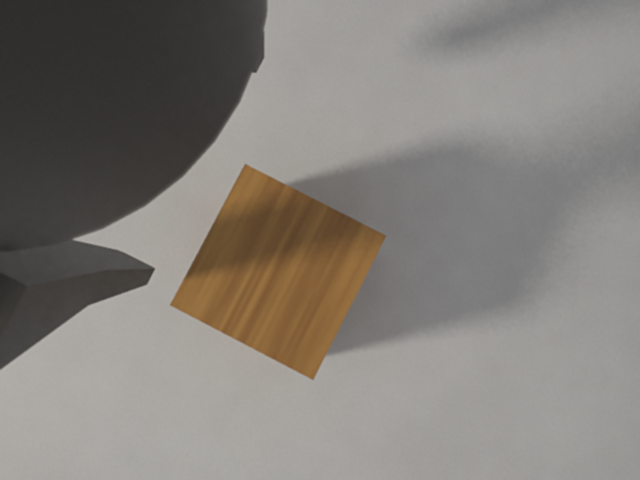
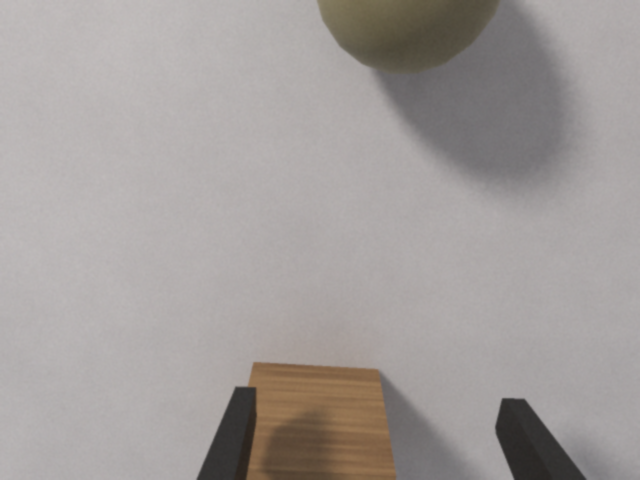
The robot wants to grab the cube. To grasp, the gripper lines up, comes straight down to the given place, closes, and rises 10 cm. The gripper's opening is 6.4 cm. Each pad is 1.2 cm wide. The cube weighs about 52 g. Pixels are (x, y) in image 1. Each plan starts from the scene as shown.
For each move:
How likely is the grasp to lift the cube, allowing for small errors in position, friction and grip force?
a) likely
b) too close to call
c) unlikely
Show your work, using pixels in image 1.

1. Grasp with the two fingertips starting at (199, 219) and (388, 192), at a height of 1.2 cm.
Way in: clear.
The fingers overlap it by 3.2 cm from their tips.
They meet a corner or a slope.
That's too steep for friction to hold.
Answer: c

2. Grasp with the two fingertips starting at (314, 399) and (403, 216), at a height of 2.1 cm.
Way in: clear.
The fingers overlap it by 2.3 cm from their tips.
Width at the pads: 4.3 cm
Once gripped, the pads press on it head-on.
Weight: about 52 g
Center of mass: (283, 272), 2.2 cm horizontally from the middle of where it's gripped
The pads can hold that.
Answer: a

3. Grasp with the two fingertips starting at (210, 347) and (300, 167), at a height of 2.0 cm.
Way in: clear.
The fingers overlap it by 2.4 cm from their tips.
Width at the pads: 4.4 cm
Once gripped, the pads press on it head-on.
Weight: about 52 g
Center of mass: (283, 272), 1.0 cm horizontally from the middle of where it's gripped
The pads can hold that.
Answer: a

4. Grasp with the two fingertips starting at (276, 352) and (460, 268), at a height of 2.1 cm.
Way in: a finger hits the cube at (267, 356).
Answer: c

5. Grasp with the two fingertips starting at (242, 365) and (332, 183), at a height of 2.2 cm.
Way in: clear.
The fingers overlap it by 2.2 cm from their tips.
Width at the pads: 4.4 cm
Once gripped, the pads press on it head-on.
Weight: about 52 g
Center of mass: (283, 272), 0.2 cm horizontally from the middle of where it's gripped
The pads can hold that.
Answer: a
